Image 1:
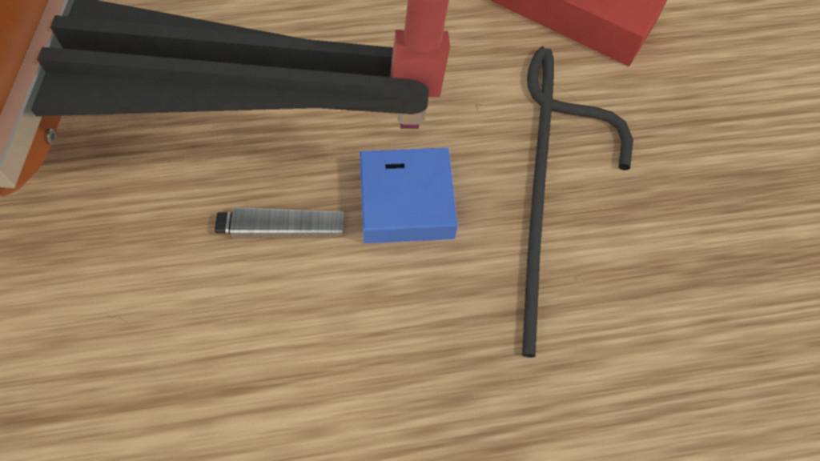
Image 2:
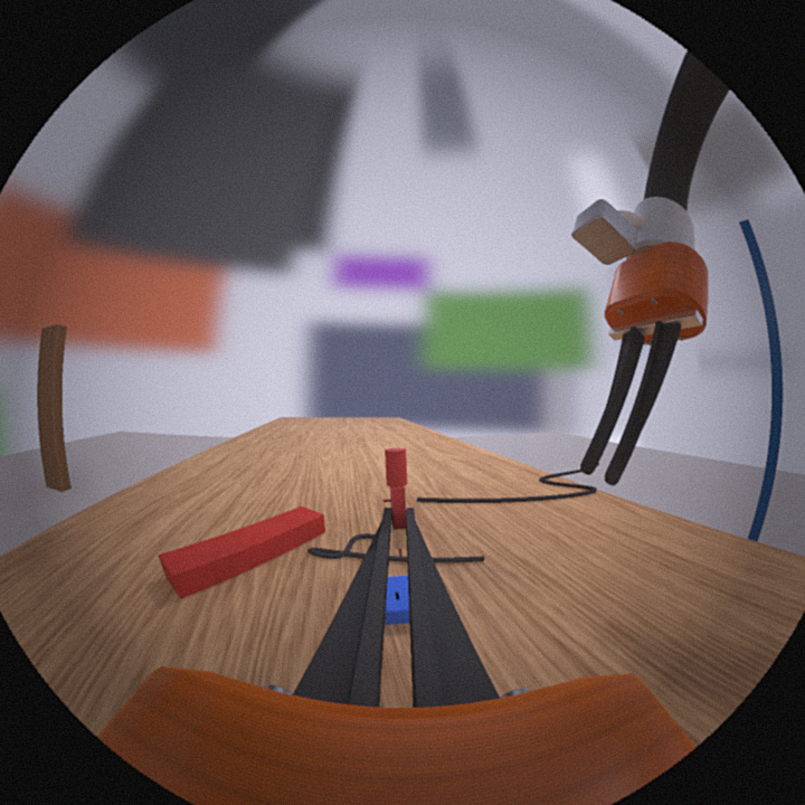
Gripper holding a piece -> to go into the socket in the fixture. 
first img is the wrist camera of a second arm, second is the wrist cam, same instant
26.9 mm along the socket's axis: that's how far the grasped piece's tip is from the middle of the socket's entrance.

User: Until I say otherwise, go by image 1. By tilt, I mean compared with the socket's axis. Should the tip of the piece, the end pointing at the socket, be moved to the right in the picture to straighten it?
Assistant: Yes
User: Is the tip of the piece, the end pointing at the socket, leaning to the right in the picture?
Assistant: No
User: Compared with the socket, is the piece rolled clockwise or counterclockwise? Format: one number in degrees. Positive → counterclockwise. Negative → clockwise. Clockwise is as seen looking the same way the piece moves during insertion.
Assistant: 0
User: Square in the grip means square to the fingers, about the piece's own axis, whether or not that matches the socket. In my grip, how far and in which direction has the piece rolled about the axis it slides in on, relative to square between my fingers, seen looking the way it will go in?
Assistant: 8° counterclockwise
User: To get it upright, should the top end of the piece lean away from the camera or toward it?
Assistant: toward
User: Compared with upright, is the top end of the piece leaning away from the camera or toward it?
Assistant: away
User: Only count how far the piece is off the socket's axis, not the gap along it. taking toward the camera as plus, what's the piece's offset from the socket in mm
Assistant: +1.4 mm
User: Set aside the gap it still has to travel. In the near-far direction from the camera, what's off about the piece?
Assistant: It's too near the camera.
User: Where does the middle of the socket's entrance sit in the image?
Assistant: (395, 166)
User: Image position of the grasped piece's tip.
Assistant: (409, 127)
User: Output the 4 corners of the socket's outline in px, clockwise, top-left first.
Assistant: (385, 164), (404, 163), (404, 168), (385, 169)
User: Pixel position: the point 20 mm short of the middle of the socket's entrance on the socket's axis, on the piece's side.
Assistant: (395, 135)
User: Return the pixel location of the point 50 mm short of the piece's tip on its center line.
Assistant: (426, 11)
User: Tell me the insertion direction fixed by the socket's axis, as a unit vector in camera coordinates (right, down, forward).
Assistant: [-0.03, 0.45, 0.89]
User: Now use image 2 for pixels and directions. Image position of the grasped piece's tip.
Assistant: (400, 554)
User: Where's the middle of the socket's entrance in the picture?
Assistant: (397, 596)
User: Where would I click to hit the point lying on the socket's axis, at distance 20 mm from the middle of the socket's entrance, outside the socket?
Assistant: (397, 569)
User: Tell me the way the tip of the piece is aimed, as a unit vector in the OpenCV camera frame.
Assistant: [0.04, 1.00, -0.03]
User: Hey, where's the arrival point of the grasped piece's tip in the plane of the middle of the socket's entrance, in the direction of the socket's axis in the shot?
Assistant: (399, 591)
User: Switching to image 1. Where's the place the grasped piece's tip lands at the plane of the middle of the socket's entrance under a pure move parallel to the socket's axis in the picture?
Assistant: (406, 169)
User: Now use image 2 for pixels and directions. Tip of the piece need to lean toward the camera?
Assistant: No
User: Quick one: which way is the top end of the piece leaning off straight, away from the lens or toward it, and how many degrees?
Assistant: Away from the lens, 3°
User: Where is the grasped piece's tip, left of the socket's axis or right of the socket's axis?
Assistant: Right
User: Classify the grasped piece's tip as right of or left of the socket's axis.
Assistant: Right
